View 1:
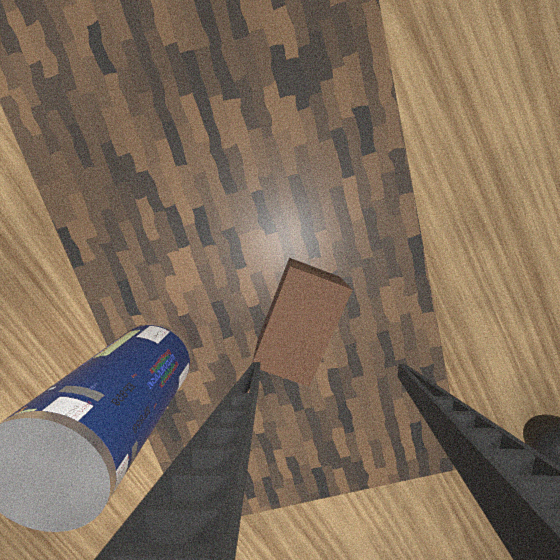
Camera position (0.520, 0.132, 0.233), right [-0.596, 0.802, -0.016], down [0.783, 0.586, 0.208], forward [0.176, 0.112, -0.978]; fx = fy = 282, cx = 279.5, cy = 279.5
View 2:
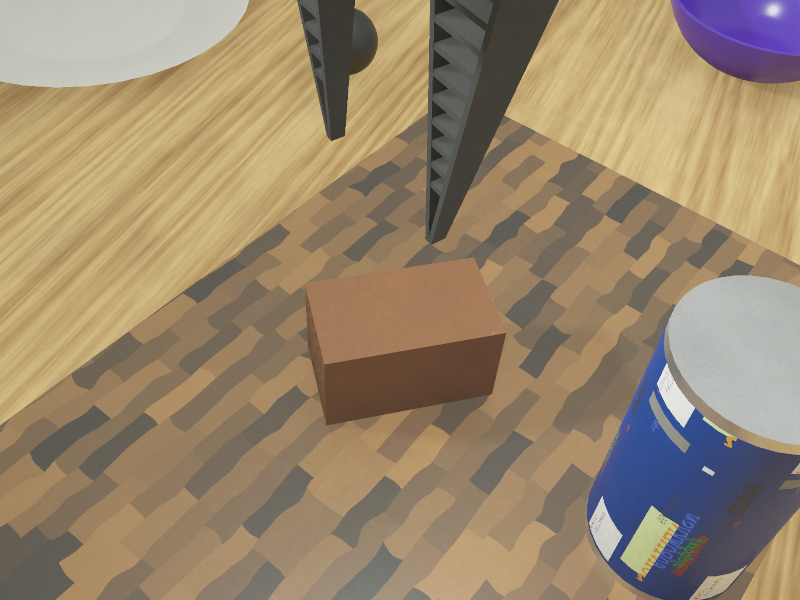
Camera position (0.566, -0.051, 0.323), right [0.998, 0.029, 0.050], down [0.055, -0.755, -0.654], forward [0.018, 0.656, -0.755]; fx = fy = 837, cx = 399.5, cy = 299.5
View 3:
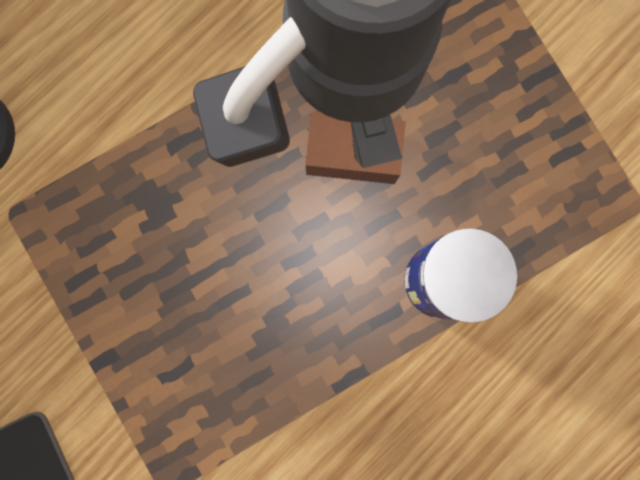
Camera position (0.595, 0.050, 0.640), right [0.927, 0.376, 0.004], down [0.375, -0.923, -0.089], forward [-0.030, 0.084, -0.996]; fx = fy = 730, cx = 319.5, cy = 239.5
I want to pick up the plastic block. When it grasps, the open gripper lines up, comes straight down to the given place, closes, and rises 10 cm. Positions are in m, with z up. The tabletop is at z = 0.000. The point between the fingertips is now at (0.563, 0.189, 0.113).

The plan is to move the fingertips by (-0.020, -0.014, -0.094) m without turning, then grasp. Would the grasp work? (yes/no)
yes

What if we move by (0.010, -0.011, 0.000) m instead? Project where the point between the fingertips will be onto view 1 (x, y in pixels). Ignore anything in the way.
(297, 372)

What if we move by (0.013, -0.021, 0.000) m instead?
(276, 363)

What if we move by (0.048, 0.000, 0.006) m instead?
(267, 448)

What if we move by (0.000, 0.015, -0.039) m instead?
(338, 349)
